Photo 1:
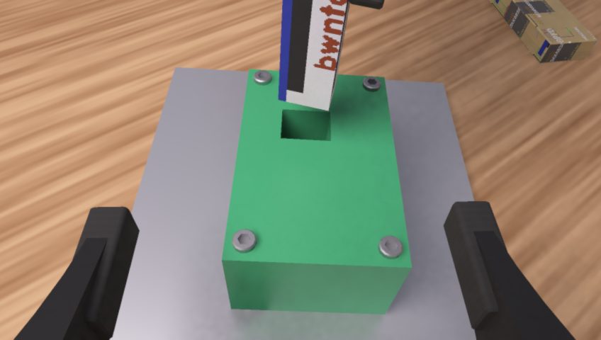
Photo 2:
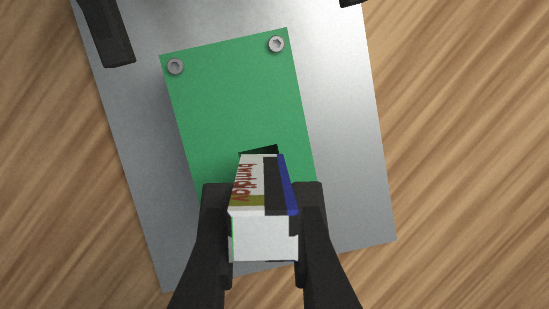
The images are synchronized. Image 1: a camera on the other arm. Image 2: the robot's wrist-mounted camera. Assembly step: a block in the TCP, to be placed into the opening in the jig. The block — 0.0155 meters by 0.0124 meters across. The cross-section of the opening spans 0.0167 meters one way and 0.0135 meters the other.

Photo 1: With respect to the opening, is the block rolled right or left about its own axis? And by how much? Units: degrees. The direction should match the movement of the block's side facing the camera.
Left, 12°
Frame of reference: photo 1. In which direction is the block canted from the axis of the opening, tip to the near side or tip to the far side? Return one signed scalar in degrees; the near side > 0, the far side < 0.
0
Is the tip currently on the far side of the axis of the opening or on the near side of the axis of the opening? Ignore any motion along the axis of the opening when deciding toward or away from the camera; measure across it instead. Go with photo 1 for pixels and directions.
Near side
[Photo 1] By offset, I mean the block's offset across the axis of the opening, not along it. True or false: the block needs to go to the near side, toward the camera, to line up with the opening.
False
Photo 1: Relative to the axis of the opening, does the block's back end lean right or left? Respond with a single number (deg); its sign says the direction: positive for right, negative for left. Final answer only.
1
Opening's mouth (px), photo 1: [306, 124]
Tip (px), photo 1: [307, 94]
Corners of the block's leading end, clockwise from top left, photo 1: [290, 79], [331, 87], [325, 110], [281, 100]
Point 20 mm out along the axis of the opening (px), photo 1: [310, 78]
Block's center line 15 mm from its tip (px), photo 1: [311, 54]
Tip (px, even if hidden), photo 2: [262, 169]
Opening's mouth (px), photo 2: [261, 163]
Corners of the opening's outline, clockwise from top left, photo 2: [237, 152], [277, 143], [283, 174], [245, 183]
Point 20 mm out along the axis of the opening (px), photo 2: [261, 176]
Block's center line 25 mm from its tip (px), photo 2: [262, 190]
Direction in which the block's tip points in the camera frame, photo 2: [-0.04, -0.22, 0.98]
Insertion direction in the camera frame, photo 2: [-0.05, -0.21, 0.98]
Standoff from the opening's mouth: 1.5 cm
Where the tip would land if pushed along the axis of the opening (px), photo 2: [261, 160]
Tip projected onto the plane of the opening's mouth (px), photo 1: [304, 127]
